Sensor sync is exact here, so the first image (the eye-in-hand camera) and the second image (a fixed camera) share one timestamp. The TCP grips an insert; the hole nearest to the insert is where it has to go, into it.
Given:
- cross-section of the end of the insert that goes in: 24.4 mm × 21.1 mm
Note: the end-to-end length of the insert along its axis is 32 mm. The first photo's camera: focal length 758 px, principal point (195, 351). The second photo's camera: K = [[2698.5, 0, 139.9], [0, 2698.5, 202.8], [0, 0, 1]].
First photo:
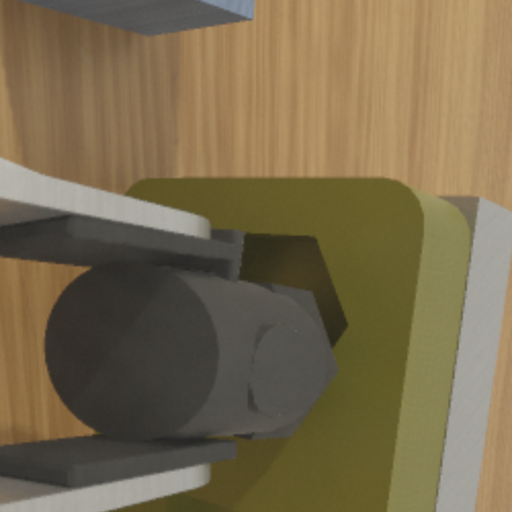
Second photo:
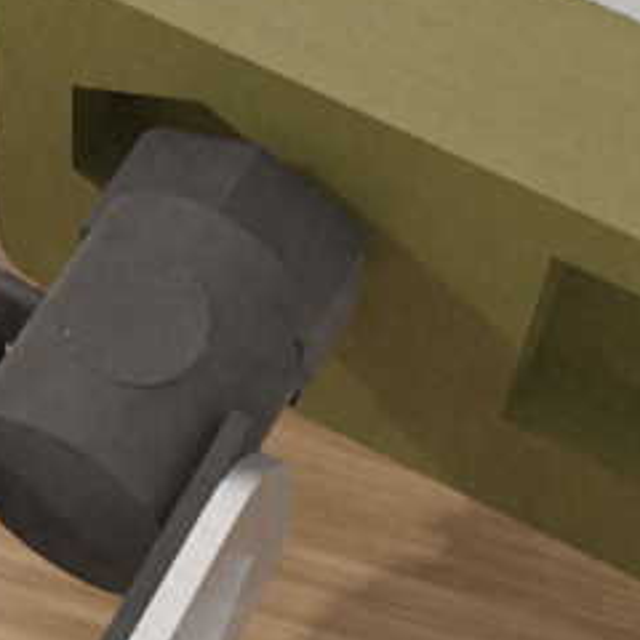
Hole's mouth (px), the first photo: (265, 314)
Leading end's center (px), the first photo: (270, 358)
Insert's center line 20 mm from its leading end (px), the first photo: (185, 353)
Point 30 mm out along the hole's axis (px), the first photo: (130, 305)
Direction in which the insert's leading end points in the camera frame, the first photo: [0.63, 0.04, 0.77]
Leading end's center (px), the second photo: (256, 213)
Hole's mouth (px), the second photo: (195, 186)
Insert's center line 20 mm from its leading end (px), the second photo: (137, 397)
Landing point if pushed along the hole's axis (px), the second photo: (263, 202)
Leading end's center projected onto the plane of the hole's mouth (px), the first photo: (275, 358)
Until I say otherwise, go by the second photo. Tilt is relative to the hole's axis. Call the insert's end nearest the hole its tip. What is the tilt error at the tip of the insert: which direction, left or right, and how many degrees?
Right, 2°
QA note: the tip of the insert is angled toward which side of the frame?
Right
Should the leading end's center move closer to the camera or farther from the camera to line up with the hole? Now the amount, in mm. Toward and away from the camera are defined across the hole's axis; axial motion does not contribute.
4.0 mm farther
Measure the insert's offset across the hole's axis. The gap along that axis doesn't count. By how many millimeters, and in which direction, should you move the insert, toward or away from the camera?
4.0 mm away from the camera
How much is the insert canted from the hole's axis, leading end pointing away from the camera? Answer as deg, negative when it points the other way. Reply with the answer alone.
-2
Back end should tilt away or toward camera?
toward
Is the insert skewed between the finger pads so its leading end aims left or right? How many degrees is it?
2 degrees right
